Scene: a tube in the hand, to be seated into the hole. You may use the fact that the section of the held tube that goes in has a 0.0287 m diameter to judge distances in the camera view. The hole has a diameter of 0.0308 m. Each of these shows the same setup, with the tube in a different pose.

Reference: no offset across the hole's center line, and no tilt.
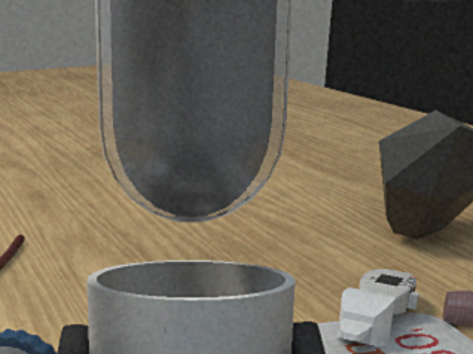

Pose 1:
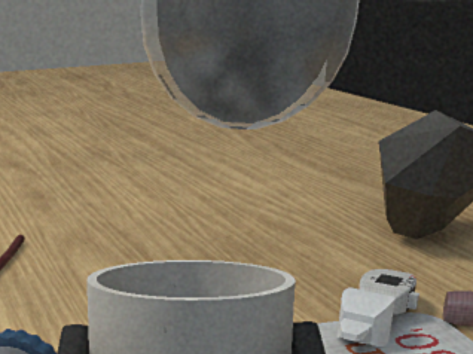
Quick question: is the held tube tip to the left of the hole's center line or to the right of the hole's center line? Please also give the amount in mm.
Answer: right, 6.7 mm
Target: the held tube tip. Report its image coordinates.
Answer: (237, 127)
